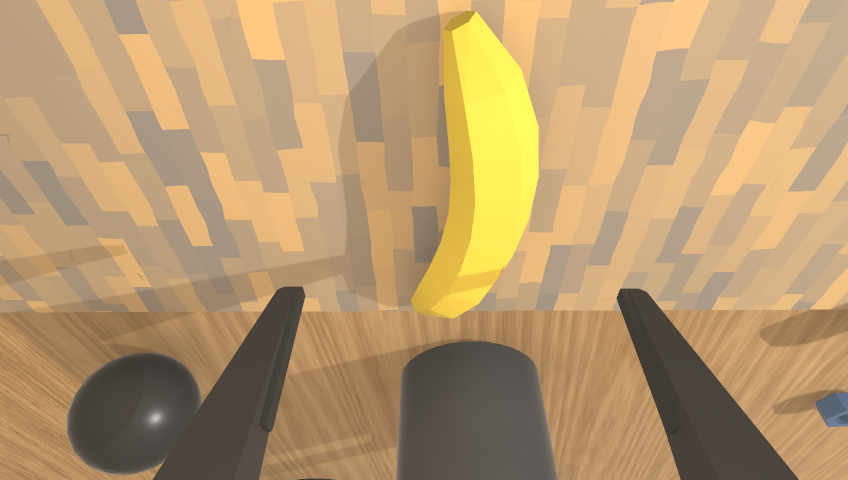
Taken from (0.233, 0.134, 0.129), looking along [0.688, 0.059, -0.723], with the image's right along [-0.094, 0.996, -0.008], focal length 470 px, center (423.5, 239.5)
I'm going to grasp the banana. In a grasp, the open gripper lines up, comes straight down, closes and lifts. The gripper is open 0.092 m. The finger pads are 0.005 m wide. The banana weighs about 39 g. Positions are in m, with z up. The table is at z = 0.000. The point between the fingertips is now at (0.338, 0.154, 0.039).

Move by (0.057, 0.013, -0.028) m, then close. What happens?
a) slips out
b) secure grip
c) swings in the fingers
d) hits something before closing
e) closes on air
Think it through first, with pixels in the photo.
Open fingertips: (360, 329) and (578, 331)
Their height above the table: 0.012 m
Way in: clear.
Between the pads: nothing. They close 0.008 m to the side of it.
Answer: e

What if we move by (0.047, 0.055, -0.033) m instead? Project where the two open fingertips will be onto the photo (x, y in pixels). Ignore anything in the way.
(460, 312) and (679, 313)
